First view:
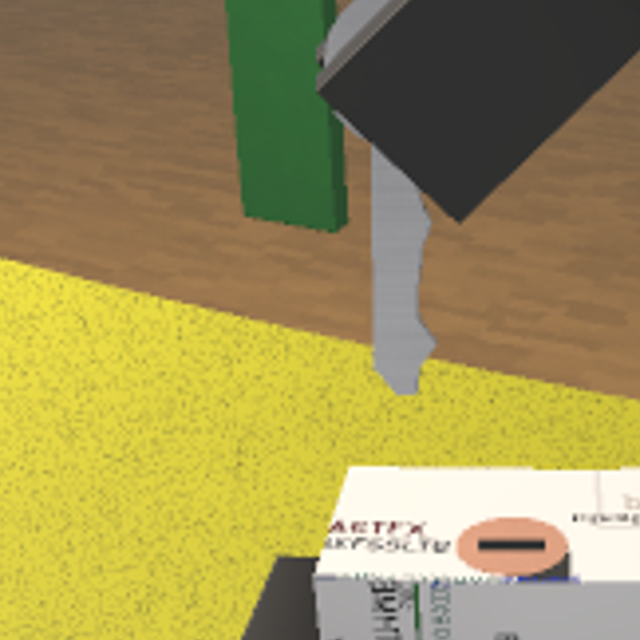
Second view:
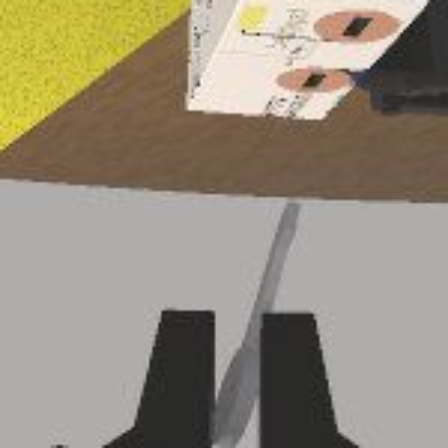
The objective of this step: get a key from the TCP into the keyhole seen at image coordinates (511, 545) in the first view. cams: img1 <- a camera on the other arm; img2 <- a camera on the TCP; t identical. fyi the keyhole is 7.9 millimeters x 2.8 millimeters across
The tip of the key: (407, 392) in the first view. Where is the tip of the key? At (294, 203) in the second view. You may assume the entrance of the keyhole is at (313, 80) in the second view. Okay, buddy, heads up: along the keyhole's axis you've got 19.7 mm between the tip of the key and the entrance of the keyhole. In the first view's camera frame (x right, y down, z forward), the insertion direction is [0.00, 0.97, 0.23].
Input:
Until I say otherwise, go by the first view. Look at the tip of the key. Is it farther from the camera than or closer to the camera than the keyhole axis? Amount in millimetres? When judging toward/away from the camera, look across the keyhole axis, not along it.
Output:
farther, 1.8 mm

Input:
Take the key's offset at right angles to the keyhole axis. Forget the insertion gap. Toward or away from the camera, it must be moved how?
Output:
Toward the camera

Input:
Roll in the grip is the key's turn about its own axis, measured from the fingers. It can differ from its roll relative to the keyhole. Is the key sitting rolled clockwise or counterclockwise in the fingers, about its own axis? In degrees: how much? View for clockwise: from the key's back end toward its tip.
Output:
clockwise, 12 degrees

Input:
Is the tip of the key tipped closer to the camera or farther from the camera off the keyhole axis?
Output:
closer

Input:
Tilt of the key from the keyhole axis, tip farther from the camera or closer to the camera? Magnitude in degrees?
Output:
closer, 16 degrees
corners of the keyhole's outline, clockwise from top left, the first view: (479, 539), (545, 539), (545, 552), (477, 551)
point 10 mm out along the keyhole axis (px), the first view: (510, 472)
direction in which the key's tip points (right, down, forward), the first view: [0.00, 1.00, -0.04]
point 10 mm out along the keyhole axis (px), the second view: (314, 135)
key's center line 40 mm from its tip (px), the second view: (230, 416)
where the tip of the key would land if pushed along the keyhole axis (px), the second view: (294, 100)
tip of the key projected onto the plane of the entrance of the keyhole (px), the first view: (415, 540)
